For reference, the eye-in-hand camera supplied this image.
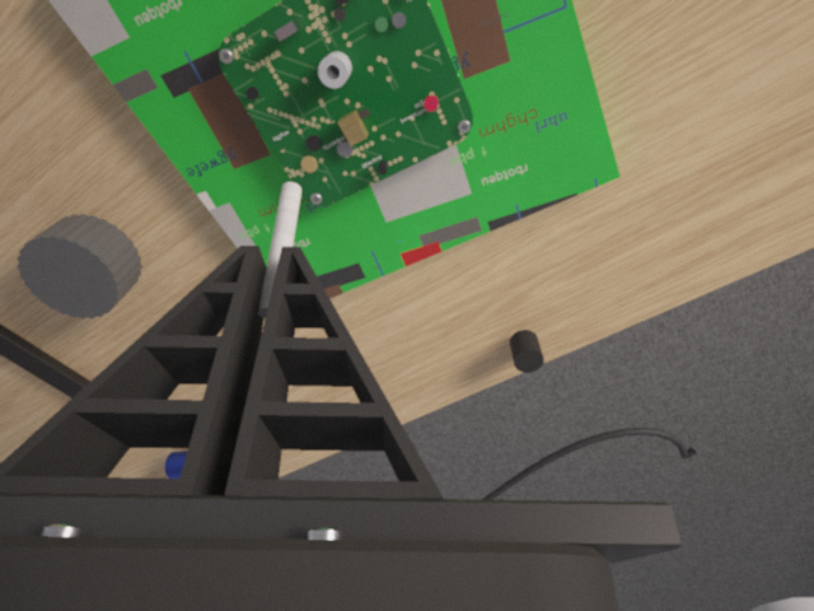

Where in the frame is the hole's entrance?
(333, 72)
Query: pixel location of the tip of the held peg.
(291, 189)
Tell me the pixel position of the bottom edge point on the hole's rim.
(333, 79)
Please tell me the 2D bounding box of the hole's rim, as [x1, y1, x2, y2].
[326, 65, 339, 79]
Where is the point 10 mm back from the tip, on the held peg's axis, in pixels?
(286, 220)
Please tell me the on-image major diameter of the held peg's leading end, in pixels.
20
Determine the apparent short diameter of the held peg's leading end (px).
13
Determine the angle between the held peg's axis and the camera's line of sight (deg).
47
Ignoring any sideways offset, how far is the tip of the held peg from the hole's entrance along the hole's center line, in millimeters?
Hard to tell from nearly end-on: roughly 79 to 100 mm. A look from the side would help.
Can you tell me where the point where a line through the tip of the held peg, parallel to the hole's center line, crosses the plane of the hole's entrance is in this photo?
(340, 107)
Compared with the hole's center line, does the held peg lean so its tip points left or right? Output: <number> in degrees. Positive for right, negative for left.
-1
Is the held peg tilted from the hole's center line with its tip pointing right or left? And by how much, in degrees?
1° left
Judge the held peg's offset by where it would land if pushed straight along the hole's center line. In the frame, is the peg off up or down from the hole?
down
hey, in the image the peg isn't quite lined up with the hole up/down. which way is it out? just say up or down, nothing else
down
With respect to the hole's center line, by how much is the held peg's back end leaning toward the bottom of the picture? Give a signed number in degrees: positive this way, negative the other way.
+24
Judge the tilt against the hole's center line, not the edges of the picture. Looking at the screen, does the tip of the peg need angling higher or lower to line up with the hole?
Lower
